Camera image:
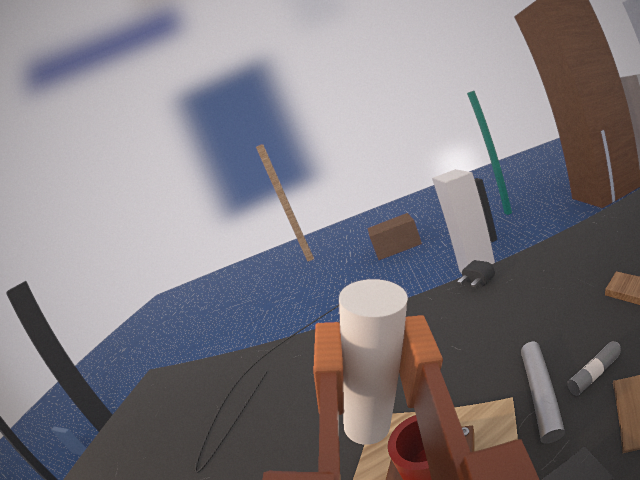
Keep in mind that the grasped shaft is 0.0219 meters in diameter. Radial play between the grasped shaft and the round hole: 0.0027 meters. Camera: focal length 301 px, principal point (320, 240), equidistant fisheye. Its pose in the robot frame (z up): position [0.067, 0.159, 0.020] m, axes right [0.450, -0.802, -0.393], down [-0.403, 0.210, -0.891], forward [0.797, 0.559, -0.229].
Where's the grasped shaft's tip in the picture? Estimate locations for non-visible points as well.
(367, 425)
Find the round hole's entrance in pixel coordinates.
(421, 439)
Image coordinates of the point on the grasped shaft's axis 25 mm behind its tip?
(369, 394)
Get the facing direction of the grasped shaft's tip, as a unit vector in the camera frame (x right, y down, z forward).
[0.07, 0.92, 0.38]
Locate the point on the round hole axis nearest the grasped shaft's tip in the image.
(412, 416)
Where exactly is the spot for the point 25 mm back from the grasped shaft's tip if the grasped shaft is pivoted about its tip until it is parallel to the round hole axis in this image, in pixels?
(348, 393)
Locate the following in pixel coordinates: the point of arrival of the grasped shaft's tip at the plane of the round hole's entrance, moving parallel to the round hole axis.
(379, 447)
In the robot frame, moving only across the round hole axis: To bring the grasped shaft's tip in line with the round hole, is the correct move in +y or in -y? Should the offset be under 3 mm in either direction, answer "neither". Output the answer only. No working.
-y
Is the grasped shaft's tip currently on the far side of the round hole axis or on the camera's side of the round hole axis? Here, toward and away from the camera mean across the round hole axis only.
far side
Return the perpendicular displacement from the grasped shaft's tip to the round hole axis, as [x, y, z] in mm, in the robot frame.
[7.2, -21.0, 0.0]
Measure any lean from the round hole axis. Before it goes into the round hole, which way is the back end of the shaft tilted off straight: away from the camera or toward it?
The back end is tilted 11° toward the camera.
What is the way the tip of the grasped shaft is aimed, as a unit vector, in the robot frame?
[-0.04, 0.35, -0.94]
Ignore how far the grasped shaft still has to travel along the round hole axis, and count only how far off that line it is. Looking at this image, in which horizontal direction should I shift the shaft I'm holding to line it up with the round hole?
To the right.
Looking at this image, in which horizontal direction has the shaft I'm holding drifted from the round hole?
To the left.
